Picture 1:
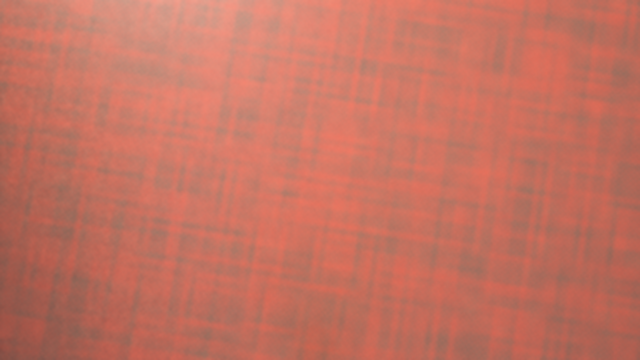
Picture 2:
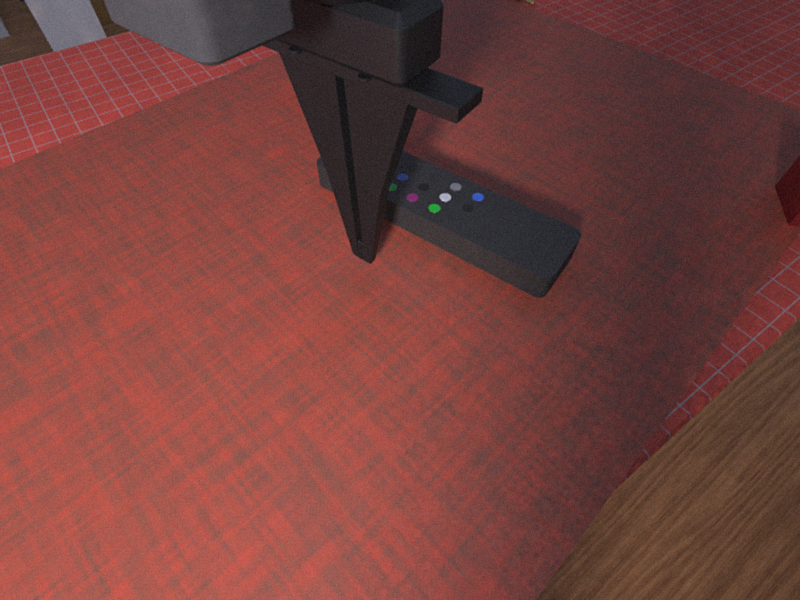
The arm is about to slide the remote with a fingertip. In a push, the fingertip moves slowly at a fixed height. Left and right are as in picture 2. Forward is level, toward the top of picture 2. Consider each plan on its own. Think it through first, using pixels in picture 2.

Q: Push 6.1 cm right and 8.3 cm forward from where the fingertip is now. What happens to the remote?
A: Center of mass: [438, 205]
Path: [364, 257] to [458, 166]
Looking along the push, its line passes 1.2 cm left of the center of mass.
Pushing on the left turns it clockwise.
Answer: It slides, and turns clockwise by about 35° (seen from above).

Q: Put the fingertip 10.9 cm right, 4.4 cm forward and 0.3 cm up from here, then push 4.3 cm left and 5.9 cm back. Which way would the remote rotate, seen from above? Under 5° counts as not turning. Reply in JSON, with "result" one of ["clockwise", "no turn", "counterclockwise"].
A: Center of mass: [438, 205]
Path: [541, 201] to [482, 274]
Looking along the push, its line passes 5.1 cm left of the center of mass.
Pushing on the left turns it clockwise.
Answer: {"result": "clockwise"}

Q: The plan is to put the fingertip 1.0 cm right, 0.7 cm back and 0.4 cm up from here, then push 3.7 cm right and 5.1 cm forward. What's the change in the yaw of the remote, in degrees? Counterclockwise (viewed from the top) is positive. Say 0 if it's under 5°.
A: Center of mass: [438, 205]
Path: [380, 261] to [441, 200]
The line of the push goes through the center of mass.
That leaves almost no lever to turn it.
Answer: 0

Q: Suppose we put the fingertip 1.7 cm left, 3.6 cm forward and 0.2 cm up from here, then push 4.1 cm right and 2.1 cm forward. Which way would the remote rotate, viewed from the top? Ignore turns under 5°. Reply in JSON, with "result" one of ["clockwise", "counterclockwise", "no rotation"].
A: Center of mass: [438, 205]
Path: [339, 212] to [405, 190]
Looking along the push, its line passes 2.3 cm left of the center of mass.
Pushing on the left turns it clockwise.
Answer: {"result": "clockwise"}
